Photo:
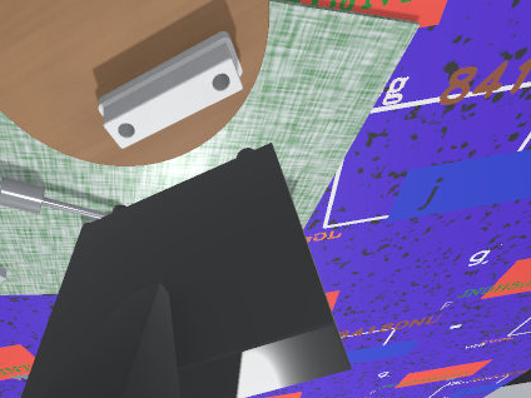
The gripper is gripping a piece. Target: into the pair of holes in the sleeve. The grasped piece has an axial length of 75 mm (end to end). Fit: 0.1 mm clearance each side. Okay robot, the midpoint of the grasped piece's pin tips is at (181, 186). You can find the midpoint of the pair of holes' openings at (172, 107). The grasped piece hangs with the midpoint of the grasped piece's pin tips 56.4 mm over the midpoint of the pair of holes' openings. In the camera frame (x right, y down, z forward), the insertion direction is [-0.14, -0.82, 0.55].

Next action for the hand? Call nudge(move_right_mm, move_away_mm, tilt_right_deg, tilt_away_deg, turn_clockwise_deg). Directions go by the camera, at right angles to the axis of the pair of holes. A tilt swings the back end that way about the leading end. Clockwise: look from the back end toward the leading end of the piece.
nudge(1.2, 9.0, 6, 15, 0)
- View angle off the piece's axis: 29°
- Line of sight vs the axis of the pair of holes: 33°
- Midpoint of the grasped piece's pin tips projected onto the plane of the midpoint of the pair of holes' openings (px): (165, 87)
